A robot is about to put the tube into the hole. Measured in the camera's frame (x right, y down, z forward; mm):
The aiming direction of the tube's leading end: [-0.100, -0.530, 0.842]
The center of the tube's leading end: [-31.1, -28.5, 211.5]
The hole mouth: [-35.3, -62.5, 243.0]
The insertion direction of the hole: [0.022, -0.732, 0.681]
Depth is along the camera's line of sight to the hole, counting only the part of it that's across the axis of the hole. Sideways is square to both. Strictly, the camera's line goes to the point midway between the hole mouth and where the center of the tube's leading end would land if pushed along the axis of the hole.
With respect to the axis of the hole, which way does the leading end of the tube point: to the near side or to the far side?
Far side

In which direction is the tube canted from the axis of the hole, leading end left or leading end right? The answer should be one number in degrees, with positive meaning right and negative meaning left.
-3

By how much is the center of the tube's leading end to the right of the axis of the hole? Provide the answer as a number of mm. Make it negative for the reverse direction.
5.1
